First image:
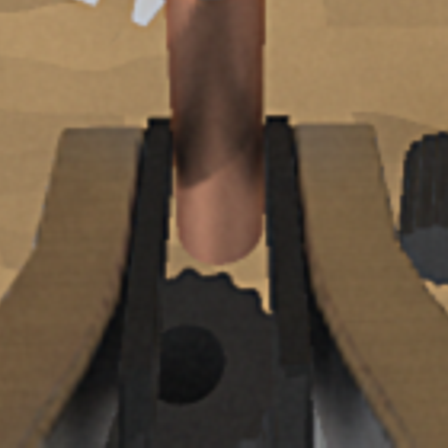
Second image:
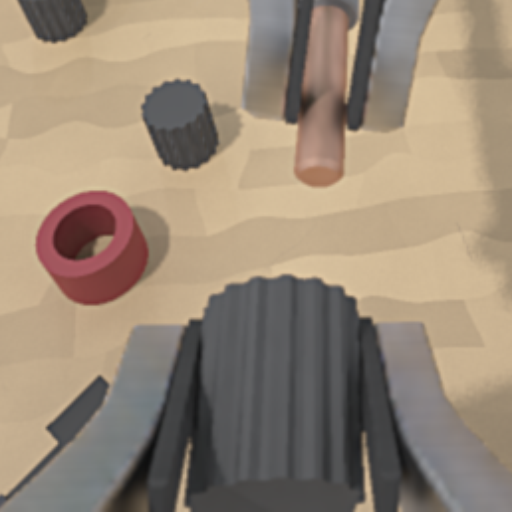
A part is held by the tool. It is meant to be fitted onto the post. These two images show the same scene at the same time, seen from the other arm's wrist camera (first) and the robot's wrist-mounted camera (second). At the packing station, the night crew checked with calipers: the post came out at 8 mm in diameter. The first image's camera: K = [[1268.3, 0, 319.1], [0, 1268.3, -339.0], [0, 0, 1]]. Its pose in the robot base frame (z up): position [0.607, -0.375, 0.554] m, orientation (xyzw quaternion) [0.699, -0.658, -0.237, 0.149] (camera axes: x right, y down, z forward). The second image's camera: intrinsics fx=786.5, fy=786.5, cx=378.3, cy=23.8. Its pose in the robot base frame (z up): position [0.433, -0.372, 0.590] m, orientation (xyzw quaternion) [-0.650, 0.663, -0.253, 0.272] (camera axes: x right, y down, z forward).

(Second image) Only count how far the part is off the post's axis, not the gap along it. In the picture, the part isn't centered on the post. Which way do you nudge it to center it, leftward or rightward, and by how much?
Rightward, 4 mm

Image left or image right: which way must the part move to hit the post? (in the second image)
Image right

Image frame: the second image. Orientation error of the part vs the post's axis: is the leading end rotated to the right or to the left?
Left

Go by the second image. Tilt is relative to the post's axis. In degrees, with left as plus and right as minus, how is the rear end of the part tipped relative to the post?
-3°
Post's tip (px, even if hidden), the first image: (220, 231)
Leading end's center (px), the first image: (184, 363)
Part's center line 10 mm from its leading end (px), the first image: (191, 418)
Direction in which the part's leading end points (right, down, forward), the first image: [-0.02, -0.86, -0.51]
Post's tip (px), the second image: (318, 177)
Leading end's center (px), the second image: (282, 310)
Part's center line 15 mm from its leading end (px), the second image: (278, 427)
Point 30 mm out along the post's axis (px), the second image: (307, 373)
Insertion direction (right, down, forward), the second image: [-0.01, -0.72, 0.70]
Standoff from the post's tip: 22 mm
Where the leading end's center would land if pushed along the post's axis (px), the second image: (293, 175)
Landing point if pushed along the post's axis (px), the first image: (176, 229)

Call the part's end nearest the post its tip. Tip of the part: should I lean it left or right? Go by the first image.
Right.

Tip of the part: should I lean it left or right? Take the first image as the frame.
Right.
